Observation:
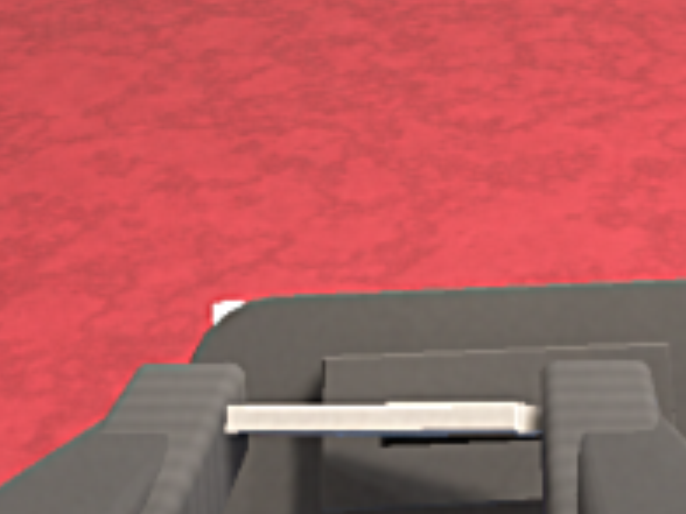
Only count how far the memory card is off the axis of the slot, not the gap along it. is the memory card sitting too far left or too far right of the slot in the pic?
too far left
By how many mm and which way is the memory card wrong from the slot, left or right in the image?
4.7 mm left
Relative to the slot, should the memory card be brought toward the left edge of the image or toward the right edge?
It should be brought toward the right edge.
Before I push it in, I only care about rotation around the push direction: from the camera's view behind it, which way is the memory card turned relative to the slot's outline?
Clockwise
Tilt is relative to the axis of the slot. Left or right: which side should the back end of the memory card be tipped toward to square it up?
Right
